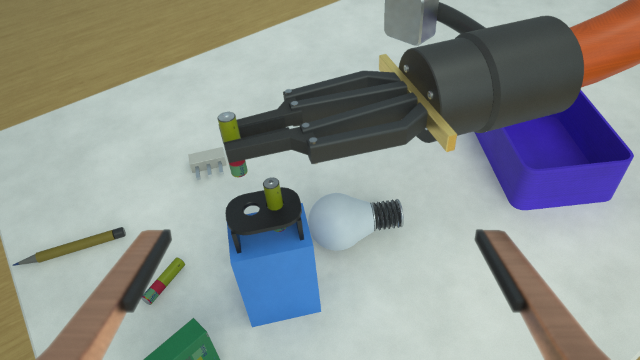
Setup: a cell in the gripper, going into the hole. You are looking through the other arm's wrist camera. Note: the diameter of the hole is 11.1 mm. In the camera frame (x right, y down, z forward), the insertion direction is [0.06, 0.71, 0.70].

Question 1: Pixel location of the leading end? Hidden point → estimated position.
[239, 172]
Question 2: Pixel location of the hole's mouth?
[251, 208]
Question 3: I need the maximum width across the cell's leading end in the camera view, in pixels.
16 px
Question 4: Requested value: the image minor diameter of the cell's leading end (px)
10 px
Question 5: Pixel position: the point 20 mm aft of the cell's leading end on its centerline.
[233, 148]
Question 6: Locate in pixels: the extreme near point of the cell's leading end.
[240, 177]
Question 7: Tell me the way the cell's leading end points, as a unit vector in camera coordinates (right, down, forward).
[0.06, 0.73, 0.68]
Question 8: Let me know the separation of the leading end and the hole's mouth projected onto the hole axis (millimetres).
25.4 mm
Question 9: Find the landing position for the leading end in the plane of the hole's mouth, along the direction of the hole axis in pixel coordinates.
[246, 199]
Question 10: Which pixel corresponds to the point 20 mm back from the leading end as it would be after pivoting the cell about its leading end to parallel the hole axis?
[233, 148]
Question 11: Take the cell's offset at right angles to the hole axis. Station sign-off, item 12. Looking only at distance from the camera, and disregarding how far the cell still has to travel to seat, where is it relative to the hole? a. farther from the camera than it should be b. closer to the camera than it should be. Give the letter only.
a
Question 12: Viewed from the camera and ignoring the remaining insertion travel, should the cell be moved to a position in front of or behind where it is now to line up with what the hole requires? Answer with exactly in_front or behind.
in_front
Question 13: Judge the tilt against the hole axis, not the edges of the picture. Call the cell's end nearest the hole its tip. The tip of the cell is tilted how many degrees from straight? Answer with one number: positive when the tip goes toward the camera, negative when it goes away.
+2°
